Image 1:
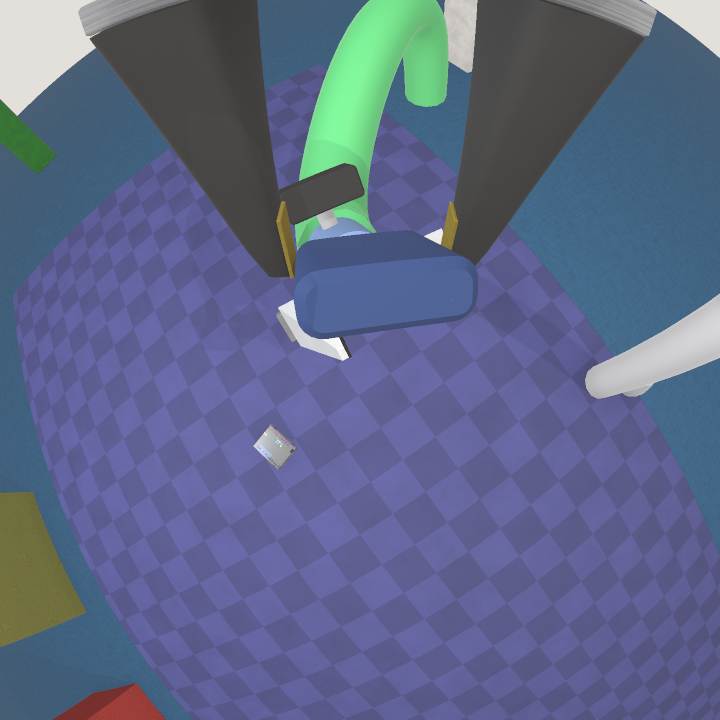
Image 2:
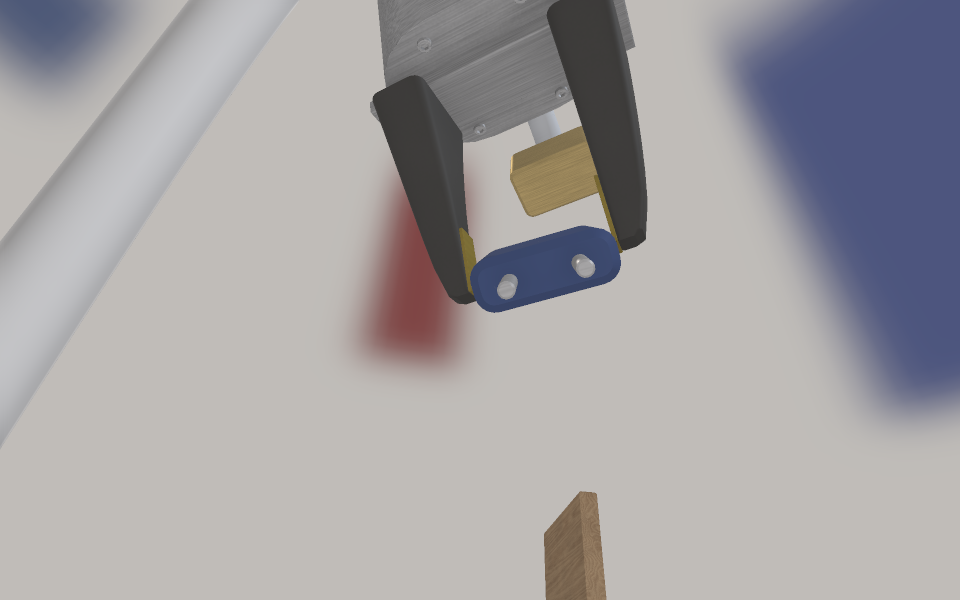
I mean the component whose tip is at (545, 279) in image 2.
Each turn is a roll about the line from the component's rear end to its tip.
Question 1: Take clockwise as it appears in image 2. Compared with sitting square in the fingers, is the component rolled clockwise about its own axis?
yes
